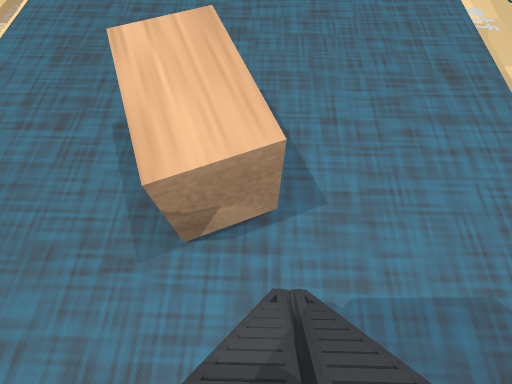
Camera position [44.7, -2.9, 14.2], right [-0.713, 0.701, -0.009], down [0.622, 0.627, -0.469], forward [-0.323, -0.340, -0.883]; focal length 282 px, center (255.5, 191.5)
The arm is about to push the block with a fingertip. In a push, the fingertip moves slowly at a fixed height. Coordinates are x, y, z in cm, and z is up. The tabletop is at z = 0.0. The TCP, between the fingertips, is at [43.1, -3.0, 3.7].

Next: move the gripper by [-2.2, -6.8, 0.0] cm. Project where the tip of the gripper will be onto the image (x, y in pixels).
[211, 152]

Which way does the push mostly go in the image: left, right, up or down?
up

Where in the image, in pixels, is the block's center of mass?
[197, 125]

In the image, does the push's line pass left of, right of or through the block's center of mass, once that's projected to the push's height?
Through it

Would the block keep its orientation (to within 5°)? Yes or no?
Yes
